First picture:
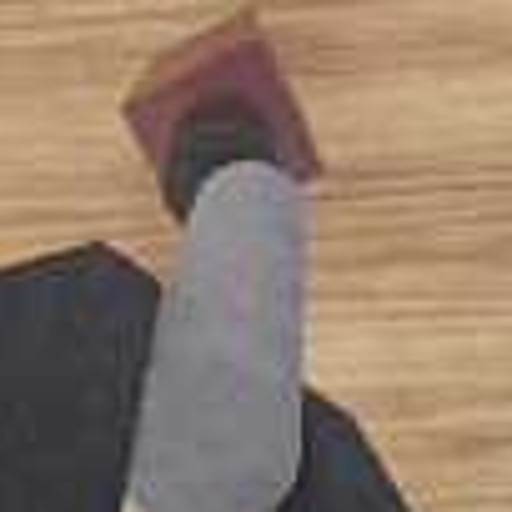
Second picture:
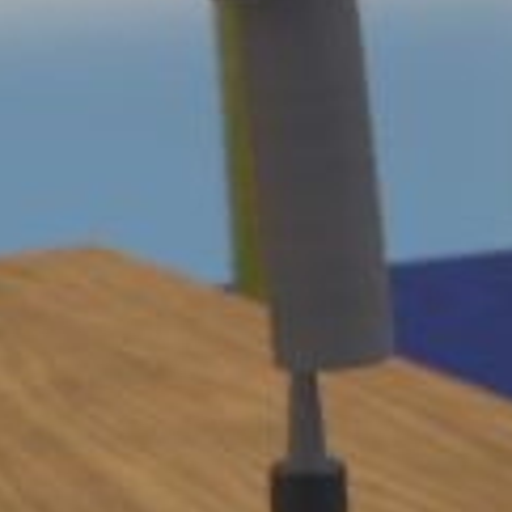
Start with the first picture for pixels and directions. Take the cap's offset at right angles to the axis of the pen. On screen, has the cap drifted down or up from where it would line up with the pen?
Up
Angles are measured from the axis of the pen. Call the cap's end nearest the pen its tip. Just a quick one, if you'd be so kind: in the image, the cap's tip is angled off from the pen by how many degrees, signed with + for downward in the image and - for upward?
-2°
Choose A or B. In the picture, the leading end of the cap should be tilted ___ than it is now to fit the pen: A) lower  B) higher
A
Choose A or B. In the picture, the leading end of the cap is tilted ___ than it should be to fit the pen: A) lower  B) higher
B
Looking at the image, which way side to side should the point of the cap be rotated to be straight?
Left
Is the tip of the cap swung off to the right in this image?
Yes.
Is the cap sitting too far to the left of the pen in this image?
No
